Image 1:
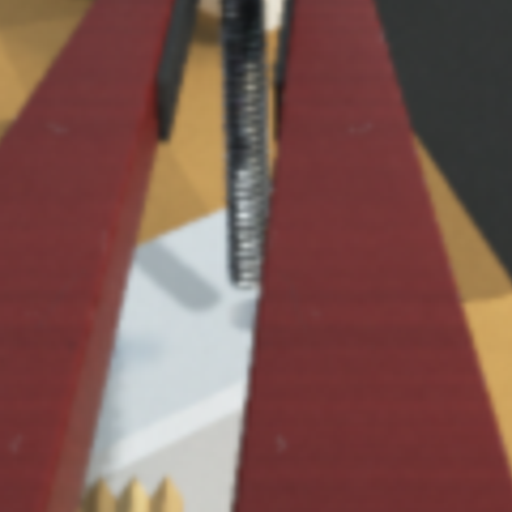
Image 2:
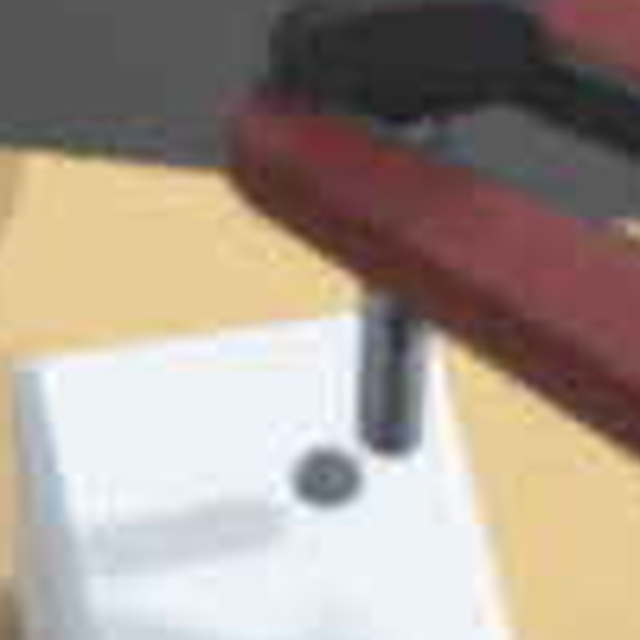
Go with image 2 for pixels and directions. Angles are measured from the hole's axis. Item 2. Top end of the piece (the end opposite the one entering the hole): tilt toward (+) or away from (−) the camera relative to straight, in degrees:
2.1°
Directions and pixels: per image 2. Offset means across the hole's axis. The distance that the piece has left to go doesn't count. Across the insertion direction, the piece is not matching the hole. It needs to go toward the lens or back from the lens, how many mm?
Back from the lens, 1.4 mm.
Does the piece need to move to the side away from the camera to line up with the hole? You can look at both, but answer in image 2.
Yes
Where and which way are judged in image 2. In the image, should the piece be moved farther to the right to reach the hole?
No
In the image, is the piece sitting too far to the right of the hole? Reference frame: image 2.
Yes
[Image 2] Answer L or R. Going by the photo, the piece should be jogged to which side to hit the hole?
L
